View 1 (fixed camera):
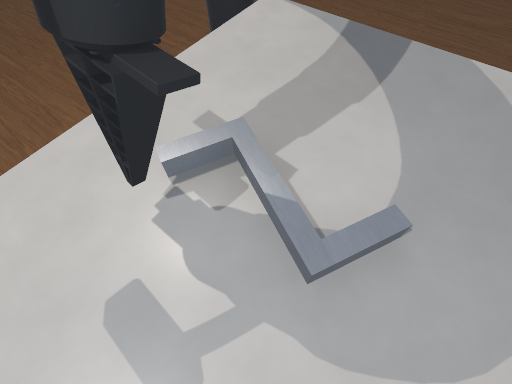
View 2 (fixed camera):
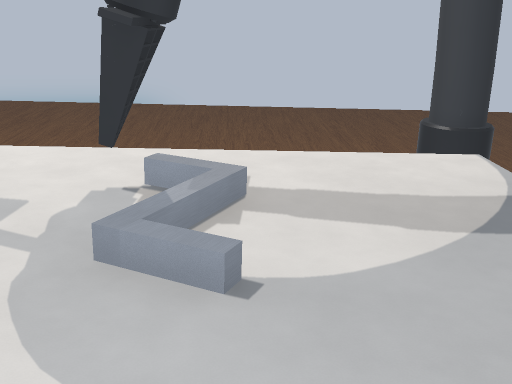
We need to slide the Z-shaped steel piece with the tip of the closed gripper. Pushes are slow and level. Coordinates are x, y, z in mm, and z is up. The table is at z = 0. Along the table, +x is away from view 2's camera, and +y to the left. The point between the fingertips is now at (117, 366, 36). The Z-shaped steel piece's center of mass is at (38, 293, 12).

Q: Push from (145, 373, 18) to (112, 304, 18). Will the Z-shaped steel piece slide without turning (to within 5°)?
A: No.
